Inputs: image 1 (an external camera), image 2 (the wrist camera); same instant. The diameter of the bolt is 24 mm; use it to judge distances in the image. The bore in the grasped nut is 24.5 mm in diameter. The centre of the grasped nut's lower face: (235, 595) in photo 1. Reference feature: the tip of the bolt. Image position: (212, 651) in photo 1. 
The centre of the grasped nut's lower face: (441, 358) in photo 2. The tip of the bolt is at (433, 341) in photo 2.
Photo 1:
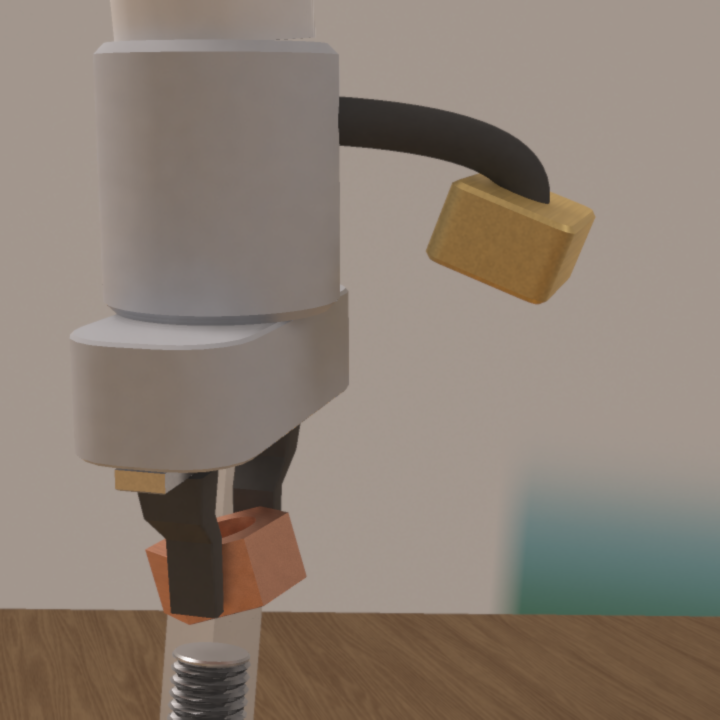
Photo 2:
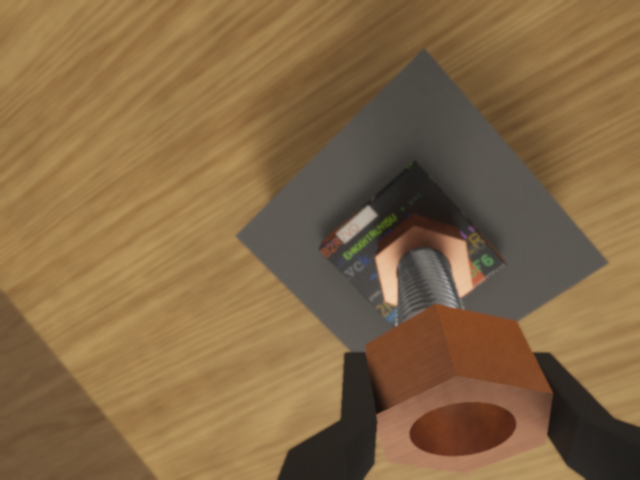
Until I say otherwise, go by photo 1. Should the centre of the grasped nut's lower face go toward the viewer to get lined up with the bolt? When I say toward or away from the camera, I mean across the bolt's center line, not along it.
No
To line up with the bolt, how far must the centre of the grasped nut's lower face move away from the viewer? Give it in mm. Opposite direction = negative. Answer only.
2
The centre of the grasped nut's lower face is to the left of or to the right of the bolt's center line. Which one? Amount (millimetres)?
Right, 6 mm
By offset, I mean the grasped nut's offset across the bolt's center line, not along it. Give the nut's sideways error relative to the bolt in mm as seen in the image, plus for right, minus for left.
+6 mm
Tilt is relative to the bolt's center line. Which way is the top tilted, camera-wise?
Toward the camera.
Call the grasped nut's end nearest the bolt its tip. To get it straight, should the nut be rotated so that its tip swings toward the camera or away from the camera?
Toward the camera
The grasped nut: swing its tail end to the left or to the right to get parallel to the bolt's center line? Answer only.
Right
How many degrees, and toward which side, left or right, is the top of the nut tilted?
20 degrees, left
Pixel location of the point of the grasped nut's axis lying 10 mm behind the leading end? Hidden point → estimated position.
(226, 564)
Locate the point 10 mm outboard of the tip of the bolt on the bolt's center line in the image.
(214, 618)
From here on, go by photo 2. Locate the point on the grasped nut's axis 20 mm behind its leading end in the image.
(461, 429)
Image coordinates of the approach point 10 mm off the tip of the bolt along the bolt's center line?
(436, 360)
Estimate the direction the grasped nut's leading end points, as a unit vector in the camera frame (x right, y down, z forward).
[0.01, -0.60, 0.80]
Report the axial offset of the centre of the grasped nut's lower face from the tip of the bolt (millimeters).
18 mm
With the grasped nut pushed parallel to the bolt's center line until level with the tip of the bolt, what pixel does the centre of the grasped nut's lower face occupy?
(436, 324)
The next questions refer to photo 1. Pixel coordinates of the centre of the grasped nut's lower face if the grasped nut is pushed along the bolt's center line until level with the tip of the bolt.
(230, 654)
